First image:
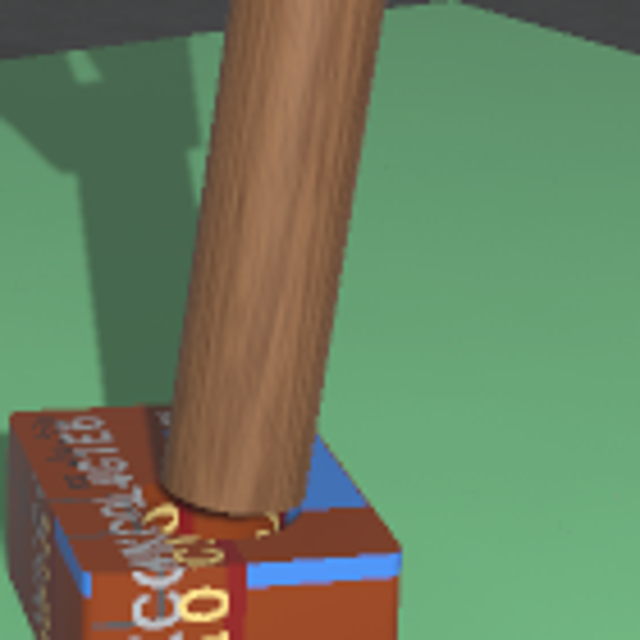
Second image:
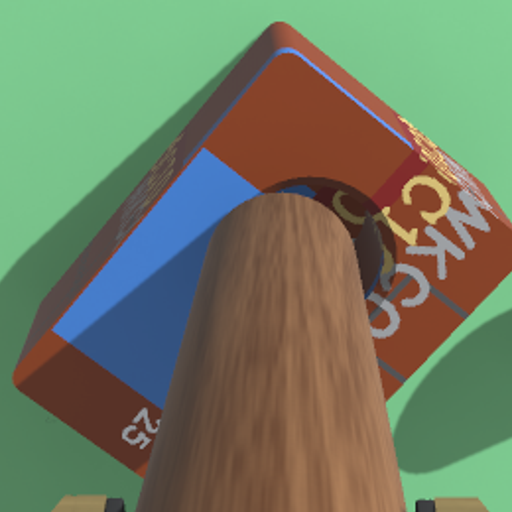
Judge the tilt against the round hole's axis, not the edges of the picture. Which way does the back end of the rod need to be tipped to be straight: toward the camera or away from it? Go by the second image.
The back end needs to be tipped away from the camera.
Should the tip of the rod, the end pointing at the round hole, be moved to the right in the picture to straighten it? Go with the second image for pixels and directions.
No
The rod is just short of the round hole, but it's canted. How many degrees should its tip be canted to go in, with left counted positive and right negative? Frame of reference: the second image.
+2.2°
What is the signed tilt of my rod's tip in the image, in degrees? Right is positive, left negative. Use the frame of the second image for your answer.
2.2°
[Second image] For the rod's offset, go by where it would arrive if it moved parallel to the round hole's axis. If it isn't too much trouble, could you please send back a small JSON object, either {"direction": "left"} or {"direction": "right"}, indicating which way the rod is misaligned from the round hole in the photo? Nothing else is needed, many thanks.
{"direction": "left"}
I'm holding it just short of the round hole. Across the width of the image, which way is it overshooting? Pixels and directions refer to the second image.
To the left.
